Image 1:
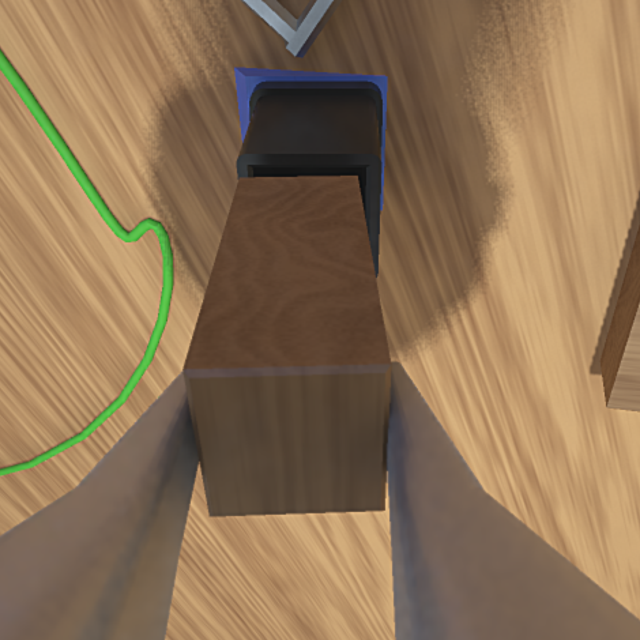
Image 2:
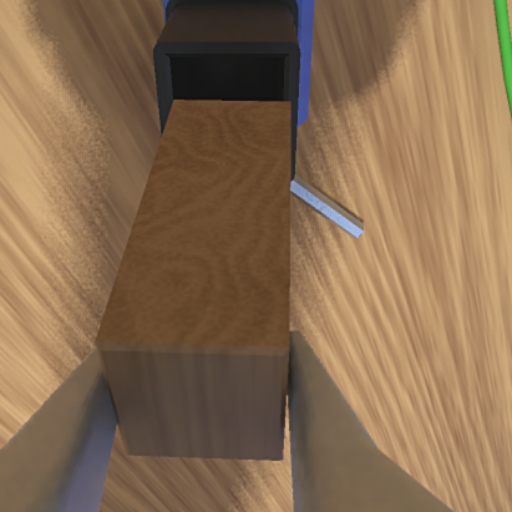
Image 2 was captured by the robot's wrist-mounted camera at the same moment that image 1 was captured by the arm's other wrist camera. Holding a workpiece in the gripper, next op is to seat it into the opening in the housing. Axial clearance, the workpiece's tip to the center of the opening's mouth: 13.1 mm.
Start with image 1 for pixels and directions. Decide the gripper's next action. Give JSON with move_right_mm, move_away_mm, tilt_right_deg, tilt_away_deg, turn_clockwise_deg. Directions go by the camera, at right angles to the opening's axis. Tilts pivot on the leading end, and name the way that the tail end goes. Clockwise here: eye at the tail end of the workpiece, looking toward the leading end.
{"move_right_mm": 2.2, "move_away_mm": 3.8, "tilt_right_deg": -2, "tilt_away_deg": 6, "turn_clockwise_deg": 0}
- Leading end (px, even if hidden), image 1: [301, 232]
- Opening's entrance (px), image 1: [311, 222]
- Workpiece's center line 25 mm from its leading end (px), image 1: [299, 278]
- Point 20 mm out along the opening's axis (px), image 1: [307, 262]
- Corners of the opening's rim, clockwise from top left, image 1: [252, 169], [366, 169], [364, 270], [262, 270]
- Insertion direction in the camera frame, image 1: [0.00, -0.66, 0.75]
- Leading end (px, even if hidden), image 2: [234, 154]
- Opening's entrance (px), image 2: [228, 118]
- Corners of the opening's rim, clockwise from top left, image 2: [169, 58], [284, 58], [281, 170], [178, 170]
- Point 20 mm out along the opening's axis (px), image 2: [225, 148]
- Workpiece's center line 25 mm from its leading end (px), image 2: [226, 211]
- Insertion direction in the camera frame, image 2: [0.00, -0.66, 0.75]
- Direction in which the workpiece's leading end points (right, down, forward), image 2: [0.04, -0.73, 0.69]
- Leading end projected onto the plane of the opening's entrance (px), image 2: [235, 134]
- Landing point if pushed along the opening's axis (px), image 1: [304, 207]
